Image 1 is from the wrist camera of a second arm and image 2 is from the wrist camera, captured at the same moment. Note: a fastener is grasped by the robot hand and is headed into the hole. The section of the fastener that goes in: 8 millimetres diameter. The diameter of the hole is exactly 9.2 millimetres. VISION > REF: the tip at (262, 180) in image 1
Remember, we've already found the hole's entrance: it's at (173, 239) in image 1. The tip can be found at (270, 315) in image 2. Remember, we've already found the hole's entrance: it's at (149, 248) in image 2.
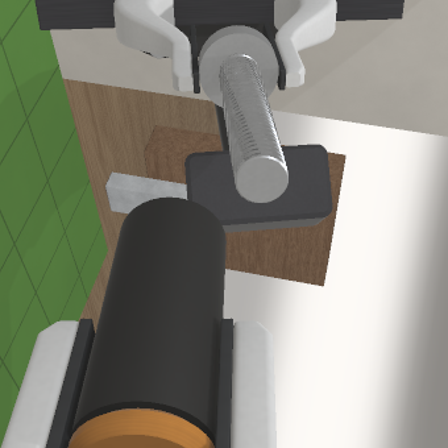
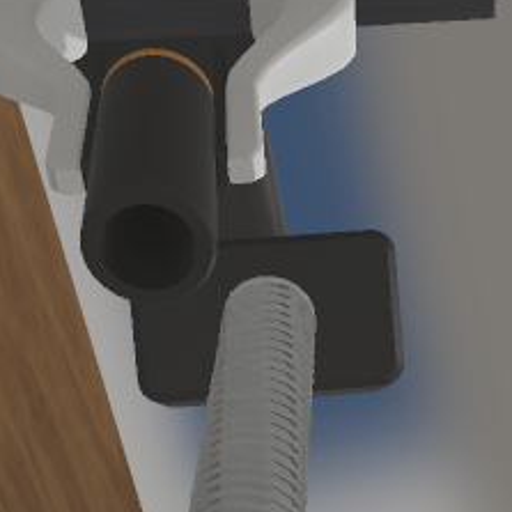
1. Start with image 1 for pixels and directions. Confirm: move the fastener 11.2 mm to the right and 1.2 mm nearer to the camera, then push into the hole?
Not yet. That move goes the wrong way. Swing the fastener's back end 5.0 deg to the right and 3.9 deg nearer to the camera, pivoting on its tip. Move the fastener 11.2 mm to the left and 1.2 mm nearer to the camera. Then push it straight in.

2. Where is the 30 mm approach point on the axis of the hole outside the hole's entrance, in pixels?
(190, 121)

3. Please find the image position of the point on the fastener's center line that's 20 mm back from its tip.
(249, 121)

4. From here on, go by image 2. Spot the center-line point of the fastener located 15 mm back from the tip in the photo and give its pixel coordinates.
(258, 416)

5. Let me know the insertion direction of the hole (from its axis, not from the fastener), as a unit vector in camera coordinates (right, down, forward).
[-0.11, -0.68, 0.72]

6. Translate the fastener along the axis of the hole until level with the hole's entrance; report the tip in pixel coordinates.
(263, 220)

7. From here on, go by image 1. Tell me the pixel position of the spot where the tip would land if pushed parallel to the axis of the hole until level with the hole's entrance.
(264, 252)

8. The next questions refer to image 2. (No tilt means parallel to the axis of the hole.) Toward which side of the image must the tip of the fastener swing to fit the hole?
Left

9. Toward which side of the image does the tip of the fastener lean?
Right
